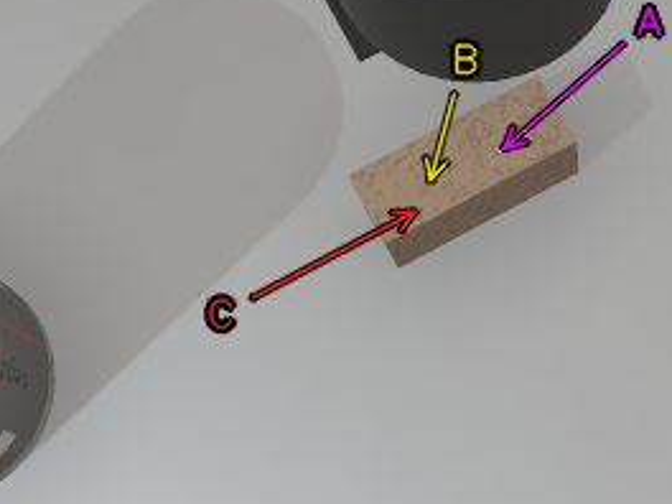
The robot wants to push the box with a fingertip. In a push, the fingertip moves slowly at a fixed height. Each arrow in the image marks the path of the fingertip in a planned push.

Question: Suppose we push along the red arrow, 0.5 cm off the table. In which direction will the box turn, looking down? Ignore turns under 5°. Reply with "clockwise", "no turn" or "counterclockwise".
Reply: no turn

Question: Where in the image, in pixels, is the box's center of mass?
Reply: [466, 173]

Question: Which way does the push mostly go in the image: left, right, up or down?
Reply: right

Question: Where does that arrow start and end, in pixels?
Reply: From [252, 297] to [414, 211]
